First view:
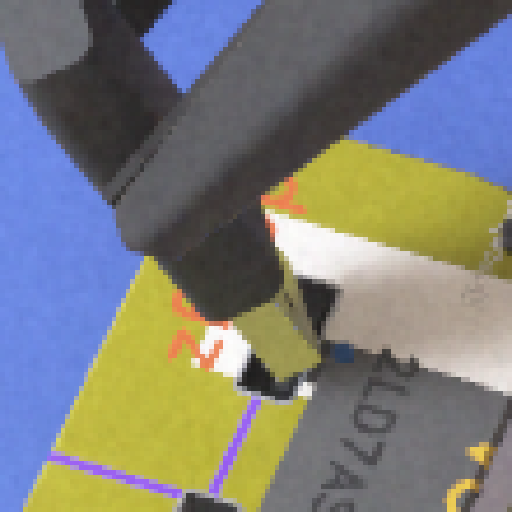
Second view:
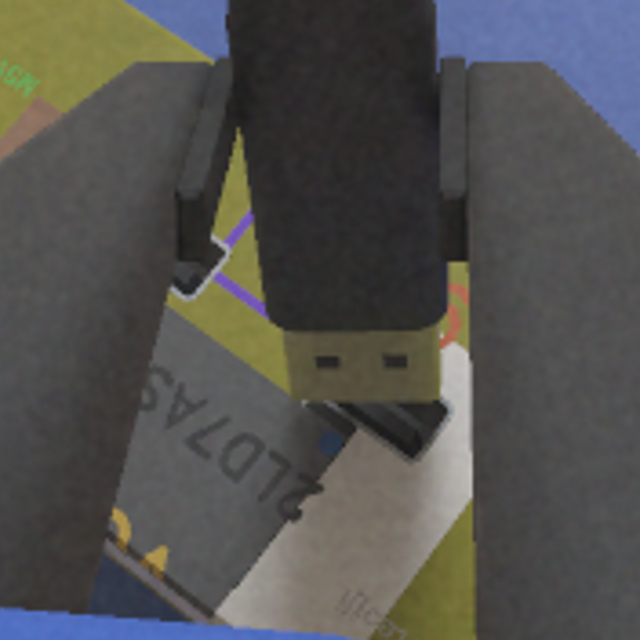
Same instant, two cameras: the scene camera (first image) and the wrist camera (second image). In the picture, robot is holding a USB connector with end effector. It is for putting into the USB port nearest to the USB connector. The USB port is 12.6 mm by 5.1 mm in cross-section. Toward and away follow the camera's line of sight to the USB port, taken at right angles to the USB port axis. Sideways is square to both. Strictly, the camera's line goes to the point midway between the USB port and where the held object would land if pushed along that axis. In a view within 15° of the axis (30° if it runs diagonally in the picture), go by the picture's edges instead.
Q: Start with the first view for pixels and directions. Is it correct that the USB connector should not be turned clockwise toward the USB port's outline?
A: No

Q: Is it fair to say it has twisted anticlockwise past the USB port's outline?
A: Yes

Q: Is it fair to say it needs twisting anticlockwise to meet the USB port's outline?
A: No

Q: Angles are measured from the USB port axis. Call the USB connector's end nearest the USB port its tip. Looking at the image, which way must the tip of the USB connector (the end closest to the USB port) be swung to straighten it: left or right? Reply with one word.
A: left

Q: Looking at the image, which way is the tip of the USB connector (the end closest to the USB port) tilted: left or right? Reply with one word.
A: right

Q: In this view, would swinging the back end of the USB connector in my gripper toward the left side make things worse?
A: Yes
